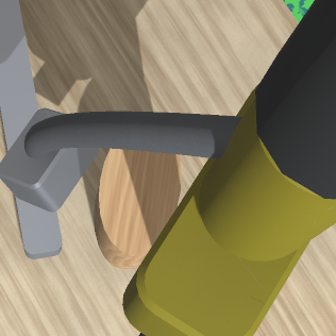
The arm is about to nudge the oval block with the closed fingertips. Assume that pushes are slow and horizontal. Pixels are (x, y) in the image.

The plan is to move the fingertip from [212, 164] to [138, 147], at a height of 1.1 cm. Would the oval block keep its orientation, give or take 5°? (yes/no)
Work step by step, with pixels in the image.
In the image, it goes mostly left.
The center of mass is at [135, 196]. Projected to the push's height, it's at [133, 201].
The push's line passes above the center of mass.
Pushing left, above the center of mass, turns it counterclockwise.
Answer: no
